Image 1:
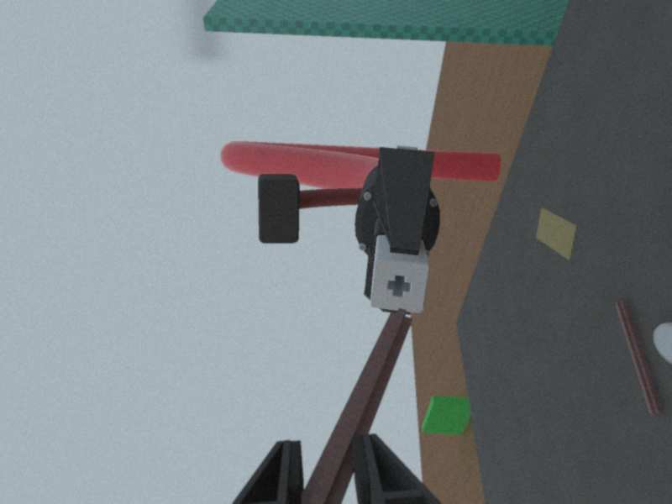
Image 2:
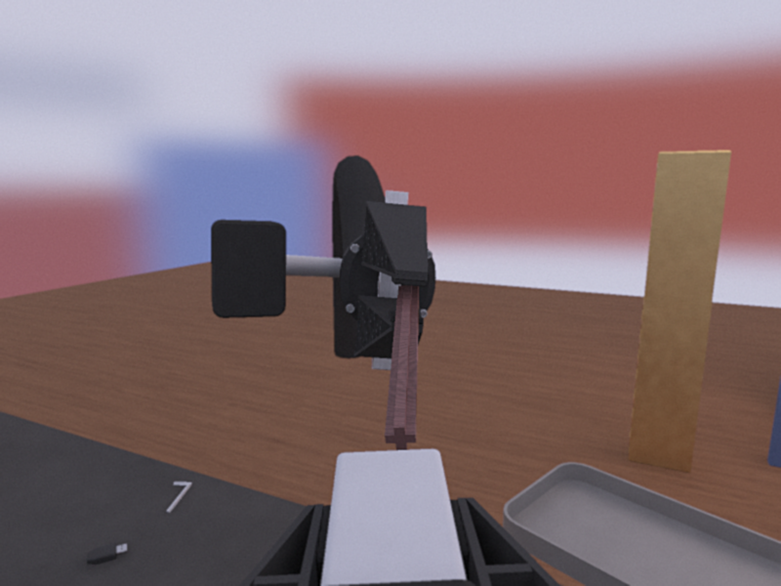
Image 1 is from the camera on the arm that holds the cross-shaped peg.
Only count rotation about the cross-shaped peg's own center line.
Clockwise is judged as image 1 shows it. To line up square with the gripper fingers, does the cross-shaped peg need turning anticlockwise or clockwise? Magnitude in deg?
Anticlockwise, 9 deg
